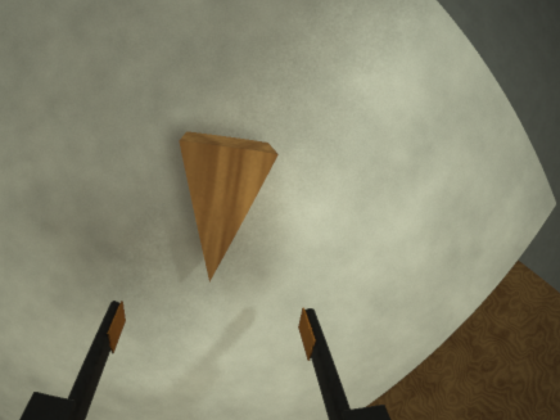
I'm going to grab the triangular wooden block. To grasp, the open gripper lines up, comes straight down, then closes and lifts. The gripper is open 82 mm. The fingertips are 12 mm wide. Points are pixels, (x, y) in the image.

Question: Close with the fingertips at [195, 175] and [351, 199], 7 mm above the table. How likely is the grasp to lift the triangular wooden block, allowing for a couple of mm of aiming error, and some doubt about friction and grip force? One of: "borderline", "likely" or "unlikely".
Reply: unlikely
